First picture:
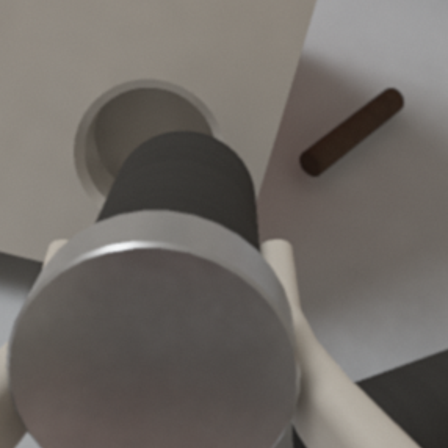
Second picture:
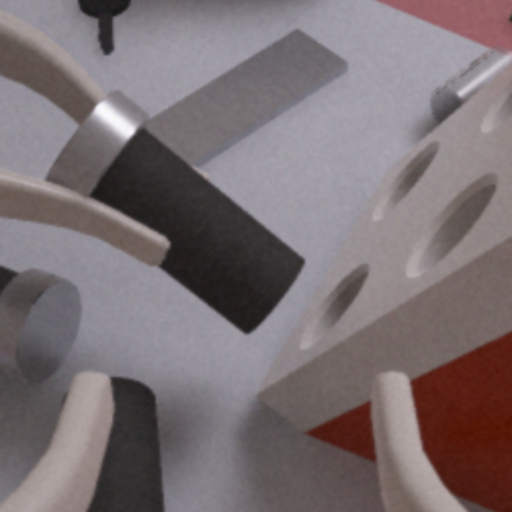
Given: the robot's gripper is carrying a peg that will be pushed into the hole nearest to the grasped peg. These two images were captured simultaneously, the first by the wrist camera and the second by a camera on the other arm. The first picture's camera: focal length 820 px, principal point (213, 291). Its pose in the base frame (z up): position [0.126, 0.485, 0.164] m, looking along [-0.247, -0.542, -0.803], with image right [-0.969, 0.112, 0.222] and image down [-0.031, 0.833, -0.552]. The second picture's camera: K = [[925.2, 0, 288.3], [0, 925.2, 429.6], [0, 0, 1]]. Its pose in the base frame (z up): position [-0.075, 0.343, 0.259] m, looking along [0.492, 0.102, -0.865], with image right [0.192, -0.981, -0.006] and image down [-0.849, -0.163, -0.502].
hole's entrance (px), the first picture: (149, 156)
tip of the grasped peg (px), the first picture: (184, 201)
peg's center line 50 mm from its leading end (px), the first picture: (165, 309)
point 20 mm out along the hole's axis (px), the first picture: (142, 182)
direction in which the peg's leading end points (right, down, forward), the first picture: [0.02, -0.41, 0.91]
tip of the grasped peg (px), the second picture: (275, 297)
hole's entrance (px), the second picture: (334, 306)
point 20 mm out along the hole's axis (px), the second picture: (282, 264)
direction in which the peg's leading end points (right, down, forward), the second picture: [0.78, 0.59, 0.23]
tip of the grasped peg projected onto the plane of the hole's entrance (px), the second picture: (317, 330)
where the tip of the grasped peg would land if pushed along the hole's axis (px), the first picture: (187, 179)

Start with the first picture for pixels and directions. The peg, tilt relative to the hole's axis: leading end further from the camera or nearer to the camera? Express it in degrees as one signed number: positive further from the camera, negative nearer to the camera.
-1.2

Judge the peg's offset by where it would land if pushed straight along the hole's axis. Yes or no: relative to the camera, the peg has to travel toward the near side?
Yes

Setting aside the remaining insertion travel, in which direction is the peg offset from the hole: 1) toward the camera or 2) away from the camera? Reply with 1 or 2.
2
